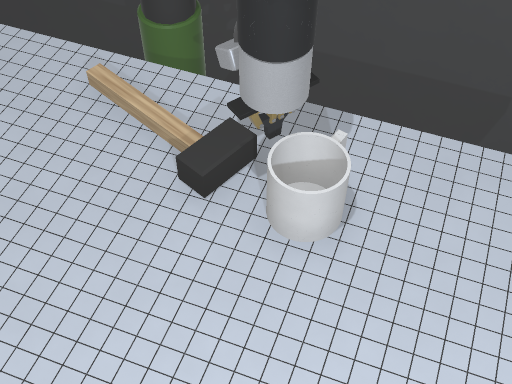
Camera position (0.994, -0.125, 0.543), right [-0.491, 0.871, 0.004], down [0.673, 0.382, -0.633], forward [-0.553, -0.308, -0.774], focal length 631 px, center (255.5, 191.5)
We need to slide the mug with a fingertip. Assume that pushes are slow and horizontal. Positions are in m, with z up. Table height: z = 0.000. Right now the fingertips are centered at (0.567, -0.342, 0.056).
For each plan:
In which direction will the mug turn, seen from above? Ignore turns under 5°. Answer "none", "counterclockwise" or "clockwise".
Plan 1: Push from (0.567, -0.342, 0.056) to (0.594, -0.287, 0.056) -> none
